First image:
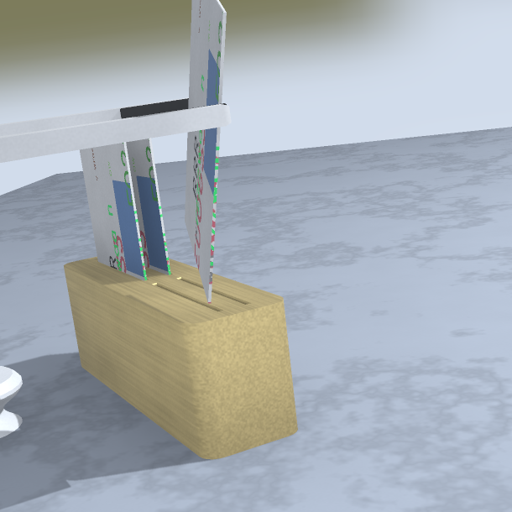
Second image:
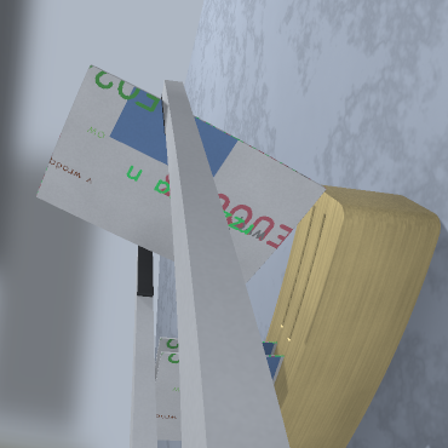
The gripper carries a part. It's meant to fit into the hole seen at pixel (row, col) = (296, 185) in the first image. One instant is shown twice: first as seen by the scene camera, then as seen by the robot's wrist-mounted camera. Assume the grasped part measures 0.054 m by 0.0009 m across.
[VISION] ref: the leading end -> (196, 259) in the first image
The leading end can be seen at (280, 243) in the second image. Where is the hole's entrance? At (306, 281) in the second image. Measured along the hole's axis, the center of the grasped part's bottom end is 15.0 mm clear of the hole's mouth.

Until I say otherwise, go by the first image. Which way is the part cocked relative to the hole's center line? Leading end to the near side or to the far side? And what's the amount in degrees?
far side, 17.9 deg

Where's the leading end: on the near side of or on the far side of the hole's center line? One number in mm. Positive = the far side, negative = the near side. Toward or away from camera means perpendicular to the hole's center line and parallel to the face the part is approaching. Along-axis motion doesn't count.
-14

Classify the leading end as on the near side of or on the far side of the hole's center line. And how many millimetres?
near side, 14 mm

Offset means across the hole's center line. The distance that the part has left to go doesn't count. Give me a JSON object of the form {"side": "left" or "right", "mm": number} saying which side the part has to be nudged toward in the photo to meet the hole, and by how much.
{"side": "left", "mm": 6}

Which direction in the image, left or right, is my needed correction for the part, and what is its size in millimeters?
Left, 6 mm

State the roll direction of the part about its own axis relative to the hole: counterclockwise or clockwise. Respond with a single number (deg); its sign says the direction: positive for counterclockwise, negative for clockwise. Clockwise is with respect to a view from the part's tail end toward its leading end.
-17.9

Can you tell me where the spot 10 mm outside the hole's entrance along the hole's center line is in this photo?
(181, 267)

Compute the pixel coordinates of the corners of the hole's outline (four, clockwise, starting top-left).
(154, 284), (157, 283), (220, 309), (217, 310)

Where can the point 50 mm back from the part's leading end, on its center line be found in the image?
(203, 111)

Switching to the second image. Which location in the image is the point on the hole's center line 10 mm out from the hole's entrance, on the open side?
(283, 280)

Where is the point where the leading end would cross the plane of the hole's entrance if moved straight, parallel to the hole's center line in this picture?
(317, 246)

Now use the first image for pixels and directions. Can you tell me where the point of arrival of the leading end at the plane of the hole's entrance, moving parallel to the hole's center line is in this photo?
(202, 303)
